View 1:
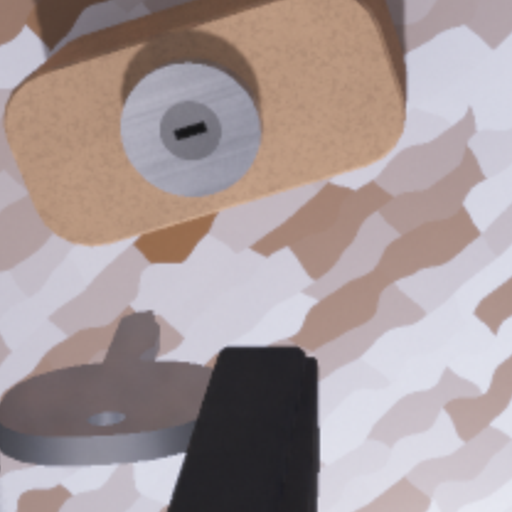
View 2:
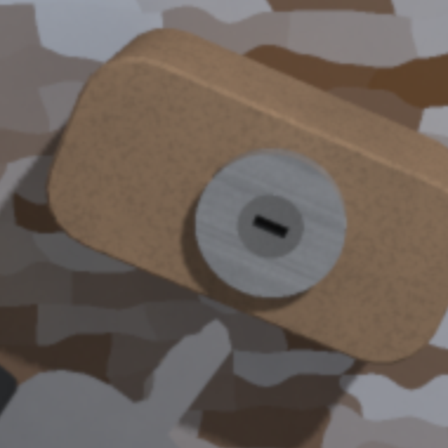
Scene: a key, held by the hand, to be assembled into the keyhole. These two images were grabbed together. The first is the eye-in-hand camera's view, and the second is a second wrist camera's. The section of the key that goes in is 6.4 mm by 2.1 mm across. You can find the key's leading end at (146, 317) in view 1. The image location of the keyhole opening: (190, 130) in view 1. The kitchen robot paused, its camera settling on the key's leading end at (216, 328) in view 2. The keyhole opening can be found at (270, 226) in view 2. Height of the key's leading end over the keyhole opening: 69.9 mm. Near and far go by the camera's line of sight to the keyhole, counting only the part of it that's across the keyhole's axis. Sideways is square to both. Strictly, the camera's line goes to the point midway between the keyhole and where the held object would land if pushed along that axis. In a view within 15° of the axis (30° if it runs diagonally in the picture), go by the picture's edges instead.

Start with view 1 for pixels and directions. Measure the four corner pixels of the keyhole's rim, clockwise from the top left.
(173, 130), (204, 120), (208, 131), (177, 141)

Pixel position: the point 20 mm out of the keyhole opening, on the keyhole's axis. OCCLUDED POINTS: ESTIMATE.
(171, 163)

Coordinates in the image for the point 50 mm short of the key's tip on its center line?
(101, 449)

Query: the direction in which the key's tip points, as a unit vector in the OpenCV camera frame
[-0.12, -0.05, 0.99]

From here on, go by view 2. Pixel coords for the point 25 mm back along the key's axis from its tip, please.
(141, 422)

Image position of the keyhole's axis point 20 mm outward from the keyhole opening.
(259, 263)

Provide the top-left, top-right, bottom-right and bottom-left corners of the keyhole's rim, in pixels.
(256, 214), (289, 228), (284, 239), (251, 225)

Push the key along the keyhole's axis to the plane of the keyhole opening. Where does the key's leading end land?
(268, 181)

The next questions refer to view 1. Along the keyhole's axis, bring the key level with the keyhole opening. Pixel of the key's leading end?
(221, 161)

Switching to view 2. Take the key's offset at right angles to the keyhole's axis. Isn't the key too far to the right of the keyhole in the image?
No

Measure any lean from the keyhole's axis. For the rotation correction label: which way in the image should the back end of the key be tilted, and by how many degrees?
Right, 10.6°

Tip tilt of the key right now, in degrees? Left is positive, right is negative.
-10.6°

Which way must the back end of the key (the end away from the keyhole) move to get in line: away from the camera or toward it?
Toward it

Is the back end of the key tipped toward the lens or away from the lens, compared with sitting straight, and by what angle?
Away from the lens, 6.8°

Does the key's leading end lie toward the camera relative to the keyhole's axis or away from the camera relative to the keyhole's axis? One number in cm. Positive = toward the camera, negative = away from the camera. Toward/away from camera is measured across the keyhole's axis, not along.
0.8

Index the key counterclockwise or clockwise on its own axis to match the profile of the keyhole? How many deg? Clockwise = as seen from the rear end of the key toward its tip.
counterclockwise, 17.6°

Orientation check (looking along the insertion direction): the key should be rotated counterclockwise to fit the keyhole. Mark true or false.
True

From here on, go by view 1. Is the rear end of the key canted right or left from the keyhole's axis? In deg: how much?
right, 1.2°
